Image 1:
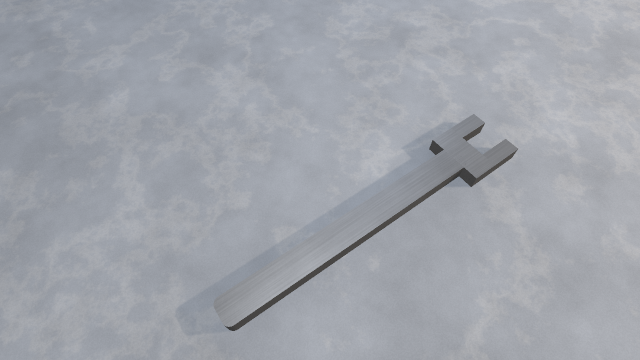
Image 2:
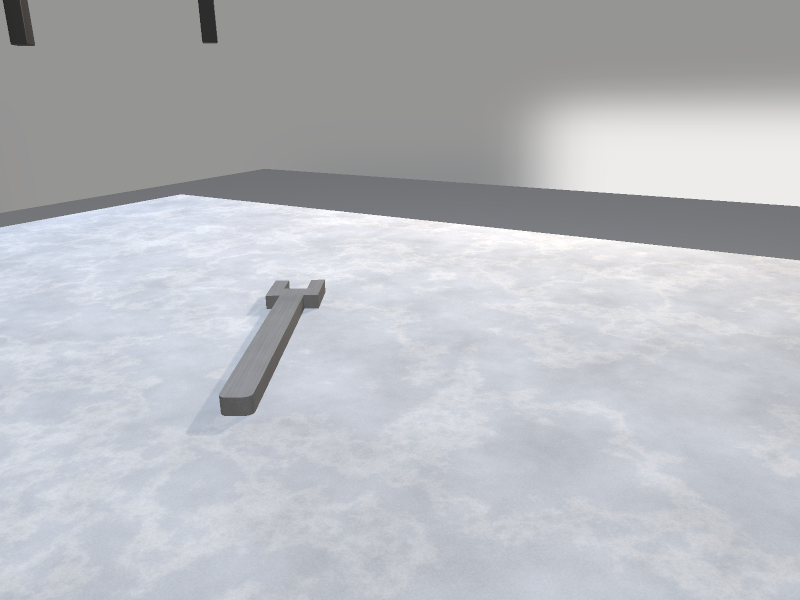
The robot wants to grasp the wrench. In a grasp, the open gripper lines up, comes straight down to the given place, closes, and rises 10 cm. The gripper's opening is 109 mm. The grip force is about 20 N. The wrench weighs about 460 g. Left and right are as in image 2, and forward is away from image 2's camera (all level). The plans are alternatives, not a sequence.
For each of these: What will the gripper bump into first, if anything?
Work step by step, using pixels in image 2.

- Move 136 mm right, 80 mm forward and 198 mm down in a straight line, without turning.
Path of the gripper's tip: (119, 43) to (343, 286)
Height above the table: 203 mm to 5 mm
After 246 mm, a finger hits the wrench at (275, 289).
Answer: The wrench

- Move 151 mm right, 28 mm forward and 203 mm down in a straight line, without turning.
Path of the gripper's tip: (119, 43) to (357, 310)
Height above the table: 203 mm to 0 mm
After 241 mm, a finger hits the wrench at (276, 308).
Answer: The wrench
